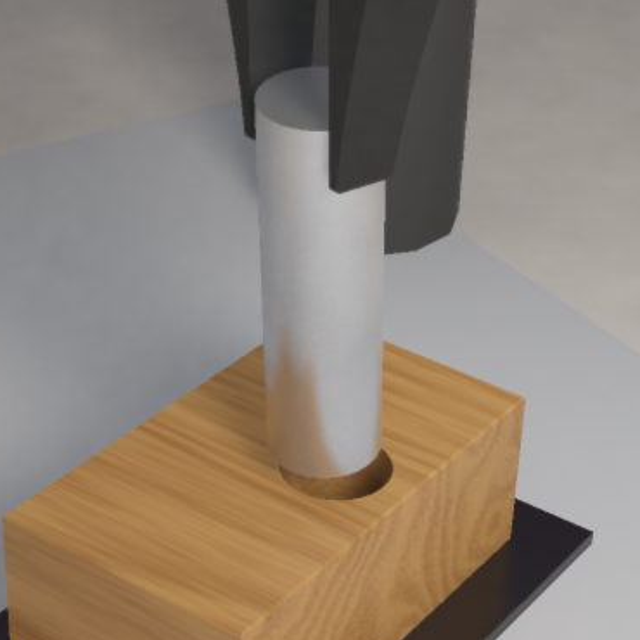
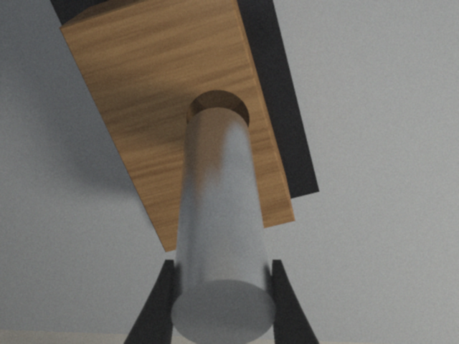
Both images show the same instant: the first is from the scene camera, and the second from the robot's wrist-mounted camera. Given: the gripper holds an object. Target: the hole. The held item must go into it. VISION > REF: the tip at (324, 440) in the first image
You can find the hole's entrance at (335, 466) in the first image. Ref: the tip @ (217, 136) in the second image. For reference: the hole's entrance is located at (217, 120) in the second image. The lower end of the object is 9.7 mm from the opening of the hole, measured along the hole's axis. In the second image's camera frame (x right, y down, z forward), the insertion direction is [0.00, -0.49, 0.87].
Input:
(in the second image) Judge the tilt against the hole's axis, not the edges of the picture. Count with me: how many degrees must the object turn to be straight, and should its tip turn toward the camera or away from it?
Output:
5 degrees, away from the camera.

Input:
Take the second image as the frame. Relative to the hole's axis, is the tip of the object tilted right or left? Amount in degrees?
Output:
Left, 3 degrees

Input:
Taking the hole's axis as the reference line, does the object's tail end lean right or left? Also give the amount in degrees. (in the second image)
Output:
Right, 3 degrees

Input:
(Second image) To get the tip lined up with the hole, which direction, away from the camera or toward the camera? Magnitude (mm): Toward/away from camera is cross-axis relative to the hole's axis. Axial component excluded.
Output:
Toward, 4 mm

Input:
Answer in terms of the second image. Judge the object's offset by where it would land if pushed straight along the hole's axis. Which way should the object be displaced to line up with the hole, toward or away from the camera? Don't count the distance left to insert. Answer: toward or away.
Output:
toward

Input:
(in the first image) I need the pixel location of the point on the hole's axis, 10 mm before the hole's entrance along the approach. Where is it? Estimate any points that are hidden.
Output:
(337, 435)

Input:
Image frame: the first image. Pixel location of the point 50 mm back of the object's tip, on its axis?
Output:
(322, 283)

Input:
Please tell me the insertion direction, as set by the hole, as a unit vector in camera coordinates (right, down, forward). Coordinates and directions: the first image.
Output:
[-0.07, 0.84, 0.54]

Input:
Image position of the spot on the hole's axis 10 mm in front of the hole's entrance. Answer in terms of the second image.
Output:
(217, 128)

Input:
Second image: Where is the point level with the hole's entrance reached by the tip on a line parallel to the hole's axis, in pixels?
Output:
(217, 127)

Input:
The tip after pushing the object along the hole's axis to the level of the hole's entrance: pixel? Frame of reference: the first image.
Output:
(323, 470)
